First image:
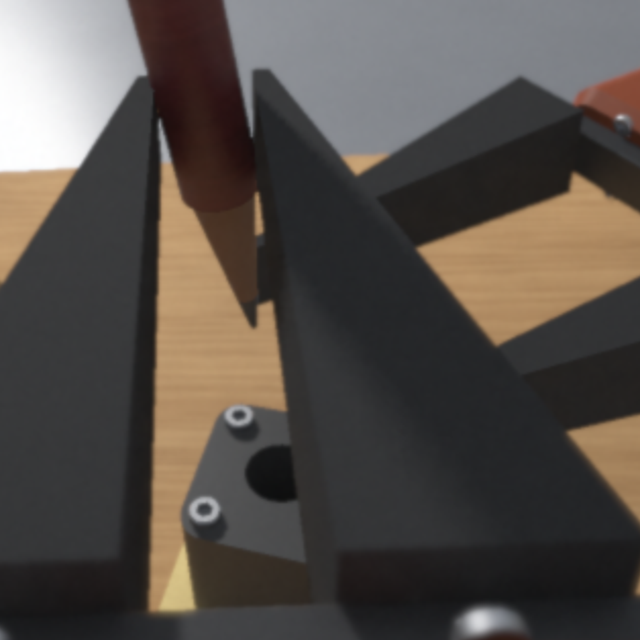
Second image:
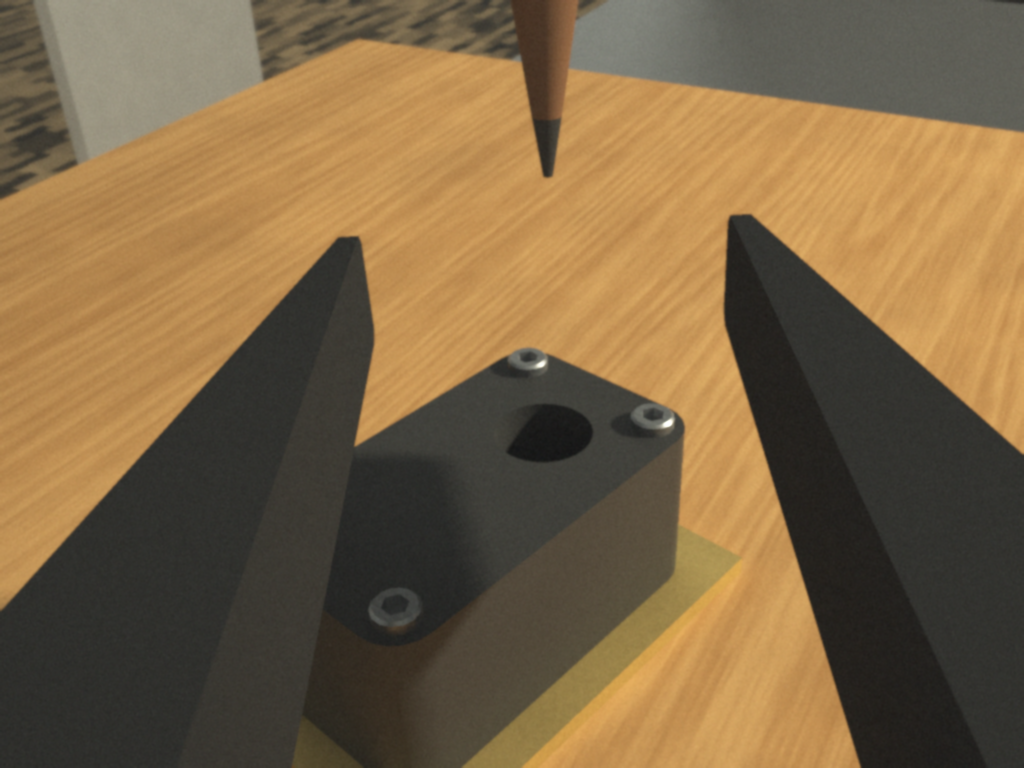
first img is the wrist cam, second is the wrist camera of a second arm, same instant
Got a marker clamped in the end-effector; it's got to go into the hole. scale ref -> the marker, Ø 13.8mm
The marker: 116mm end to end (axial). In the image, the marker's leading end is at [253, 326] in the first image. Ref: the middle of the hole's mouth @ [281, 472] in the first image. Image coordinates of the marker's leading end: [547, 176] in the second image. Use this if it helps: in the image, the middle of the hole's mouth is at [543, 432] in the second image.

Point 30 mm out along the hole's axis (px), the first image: [275, 369]
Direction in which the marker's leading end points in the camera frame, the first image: [0.22, 0.78, 0.58]
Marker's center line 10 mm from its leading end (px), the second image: [546, 103]
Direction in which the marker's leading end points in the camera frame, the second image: [0.03, 0.90, 0.44]
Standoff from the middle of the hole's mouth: 41.6 mm
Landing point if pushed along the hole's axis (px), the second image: [552, 420]
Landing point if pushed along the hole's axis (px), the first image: [264, 473]
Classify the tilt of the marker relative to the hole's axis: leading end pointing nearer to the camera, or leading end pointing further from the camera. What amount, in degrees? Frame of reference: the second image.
7° nearer
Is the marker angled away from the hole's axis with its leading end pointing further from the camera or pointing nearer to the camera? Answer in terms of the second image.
Nearer
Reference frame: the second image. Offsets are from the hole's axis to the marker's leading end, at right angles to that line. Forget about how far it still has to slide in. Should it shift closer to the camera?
Yes
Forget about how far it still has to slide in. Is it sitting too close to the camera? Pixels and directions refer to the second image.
No
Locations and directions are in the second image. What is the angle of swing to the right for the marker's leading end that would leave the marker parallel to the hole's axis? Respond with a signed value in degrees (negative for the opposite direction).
0
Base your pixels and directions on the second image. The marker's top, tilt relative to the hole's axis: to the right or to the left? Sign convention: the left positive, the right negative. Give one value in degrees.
0
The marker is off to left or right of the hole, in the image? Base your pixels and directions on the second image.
Right
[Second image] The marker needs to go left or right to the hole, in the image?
Left
